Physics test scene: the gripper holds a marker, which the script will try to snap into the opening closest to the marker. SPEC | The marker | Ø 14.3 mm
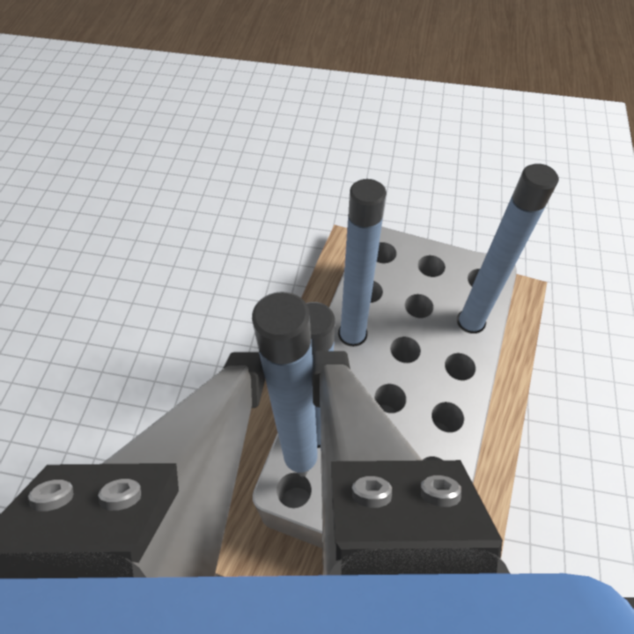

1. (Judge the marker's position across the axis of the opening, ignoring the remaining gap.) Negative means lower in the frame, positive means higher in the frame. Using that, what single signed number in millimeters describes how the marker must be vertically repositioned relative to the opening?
-4.3 mm
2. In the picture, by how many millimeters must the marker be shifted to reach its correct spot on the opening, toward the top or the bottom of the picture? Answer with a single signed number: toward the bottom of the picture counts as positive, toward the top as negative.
+4.3 mm
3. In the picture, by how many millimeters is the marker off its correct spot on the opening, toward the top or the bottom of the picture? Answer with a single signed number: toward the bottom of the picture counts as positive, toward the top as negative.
-4.3 mm
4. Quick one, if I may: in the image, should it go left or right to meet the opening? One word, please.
left
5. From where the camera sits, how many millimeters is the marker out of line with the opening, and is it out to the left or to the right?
4.7 mm, to the right
